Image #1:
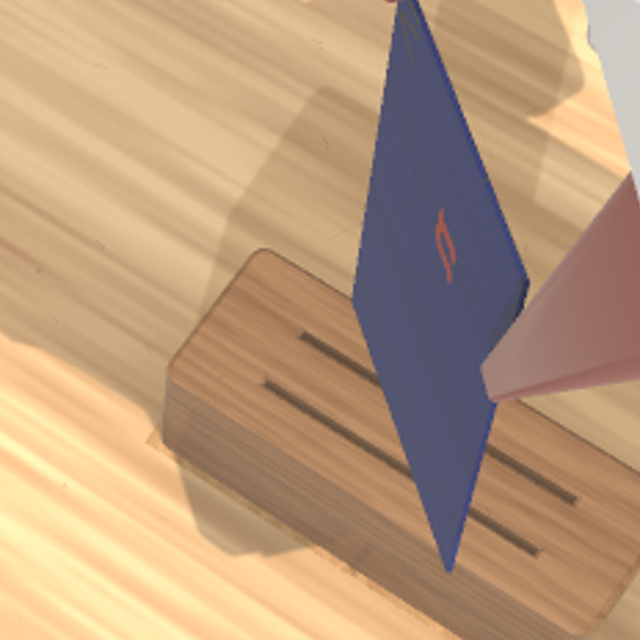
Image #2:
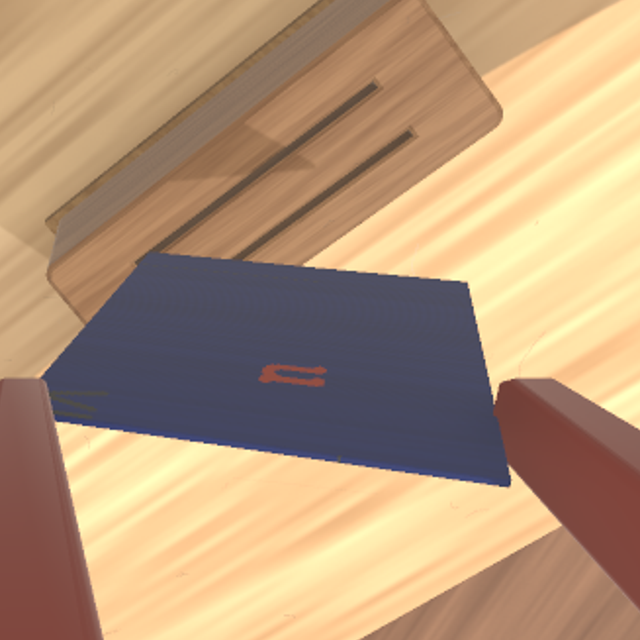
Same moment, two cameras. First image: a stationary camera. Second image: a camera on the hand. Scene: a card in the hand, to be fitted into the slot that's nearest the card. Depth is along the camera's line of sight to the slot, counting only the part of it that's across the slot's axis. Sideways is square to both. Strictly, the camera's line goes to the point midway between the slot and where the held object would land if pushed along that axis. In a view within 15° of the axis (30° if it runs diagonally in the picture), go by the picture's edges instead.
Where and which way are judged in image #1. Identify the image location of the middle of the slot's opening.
(398, 464)
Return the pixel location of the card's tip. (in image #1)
(399, 432)
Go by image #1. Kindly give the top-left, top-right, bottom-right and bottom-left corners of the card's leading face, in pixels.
(353, 308), (358, 306), (449, 565), (443, 566)
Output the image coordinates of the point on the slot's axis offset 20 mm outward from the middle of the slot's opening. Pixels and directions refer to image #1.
(412, 428)
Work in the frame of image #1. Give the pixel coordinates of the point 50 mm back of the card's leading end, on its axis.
(433, 267)
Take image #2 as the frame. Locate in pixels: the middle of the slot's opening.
(286, 224)
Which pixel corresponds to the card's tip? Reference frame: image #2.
(301, 268)
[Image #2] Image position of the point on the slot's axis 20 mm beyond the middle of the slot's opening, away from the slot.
(299, 252)
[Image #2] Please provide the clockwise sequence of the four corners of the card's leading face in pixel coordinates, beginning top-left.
(157, 252), (458, 280), (457, 285), (156, 257)
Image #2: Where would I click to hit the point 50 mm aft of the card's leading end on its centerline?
(275, 351)
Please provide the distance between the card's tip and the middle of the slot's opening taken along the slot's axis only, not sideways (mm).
21.4 mm
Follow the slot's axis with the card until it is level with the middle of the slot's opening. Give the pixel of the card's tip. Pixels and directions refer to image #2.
(287, 237)
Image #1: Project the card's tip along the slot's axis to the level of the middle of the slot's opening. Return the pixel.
(385, 469)
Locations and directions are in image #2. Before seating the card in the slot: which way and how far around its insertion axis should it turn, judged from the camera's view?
counterclockwise 41.5°
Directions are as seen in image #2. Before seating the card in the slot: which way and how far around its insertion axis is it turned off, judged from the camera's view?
clockwise 41.5°
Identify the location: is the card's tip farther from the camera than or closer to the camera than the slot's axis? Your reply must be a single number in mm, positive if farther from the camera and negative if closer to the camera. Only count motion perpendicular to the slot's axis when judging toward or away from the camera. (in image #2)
2.4
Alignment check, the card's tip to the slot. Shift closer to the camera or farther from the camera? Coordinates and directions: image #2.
Closer
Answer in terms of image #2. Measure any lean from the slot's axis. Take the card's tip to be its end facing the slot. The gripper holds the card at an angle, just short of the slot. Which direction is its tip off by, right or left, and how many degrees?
Right, 8.8 degrees
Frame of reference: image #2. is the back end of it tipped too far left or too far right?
left
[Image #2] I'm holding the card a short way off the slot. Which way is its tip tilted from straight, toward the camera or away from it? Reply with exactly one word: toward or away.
away
